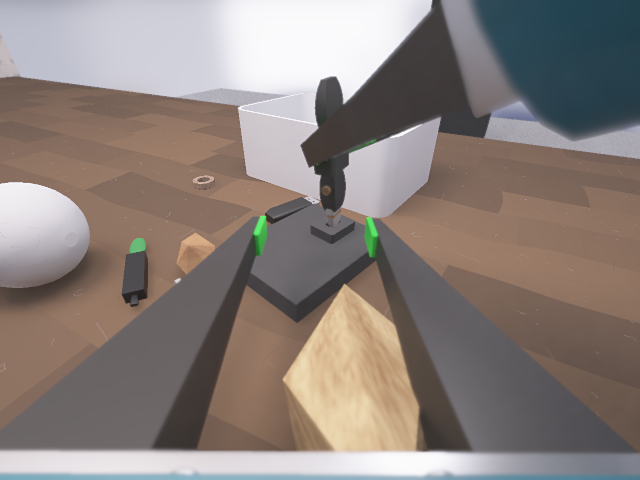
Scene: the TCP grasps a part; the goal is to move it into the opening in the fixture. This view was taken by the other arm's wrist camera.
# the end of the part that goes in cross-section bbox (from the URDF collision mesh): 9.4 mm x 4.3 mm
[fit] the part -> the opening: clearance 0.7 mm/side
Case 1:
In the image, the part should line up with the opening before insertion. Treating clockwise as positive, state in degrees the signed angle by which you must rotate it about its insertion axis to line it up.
+12.9°
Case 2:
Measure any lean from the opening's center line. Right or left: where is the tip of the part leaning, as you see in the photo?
right
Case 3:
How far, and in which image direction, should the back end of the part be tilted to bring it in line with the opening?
3.5° to the right
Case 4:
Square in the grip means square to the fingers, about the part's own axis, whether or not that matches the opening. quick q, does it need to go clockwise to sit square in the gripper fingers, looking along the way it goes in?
yes
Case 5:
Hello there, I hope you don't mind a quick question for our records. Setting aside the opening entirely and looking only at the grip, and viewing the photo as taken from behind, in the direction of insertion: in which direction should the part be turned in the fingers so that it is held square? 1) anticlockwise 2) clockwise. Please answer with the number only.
2
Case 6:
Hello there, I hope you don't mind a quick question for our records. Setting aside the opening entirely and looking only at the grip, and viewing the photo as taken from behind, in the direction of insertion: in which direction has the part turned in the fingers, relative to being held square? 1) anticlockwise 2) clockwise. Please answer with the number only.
1
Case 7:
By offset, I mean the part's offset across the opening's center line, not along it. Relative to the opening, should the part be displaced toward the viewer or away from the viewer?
Away from the viewer
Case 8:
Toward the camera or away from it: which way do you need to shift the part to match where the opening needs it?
Away
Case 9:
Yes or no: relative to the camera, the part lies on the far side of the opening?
No
